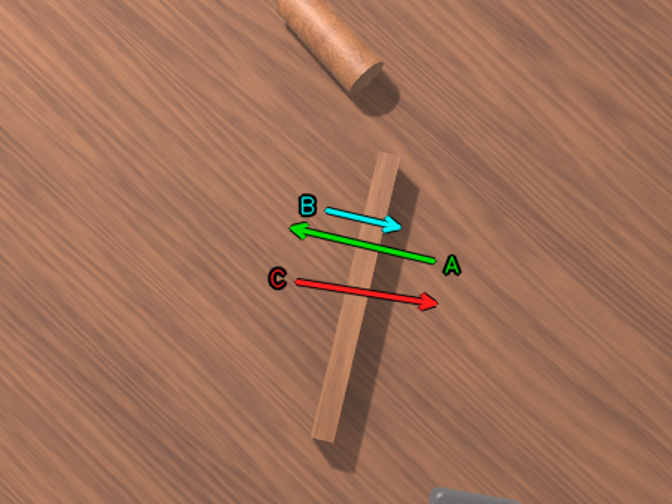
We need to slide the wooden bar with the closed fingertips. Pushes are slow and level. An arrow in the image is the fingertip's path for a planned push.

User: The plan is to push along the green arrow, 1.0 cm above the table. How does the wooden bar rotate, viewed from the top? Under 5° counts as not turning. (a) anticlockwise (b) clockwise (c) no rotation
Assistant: a
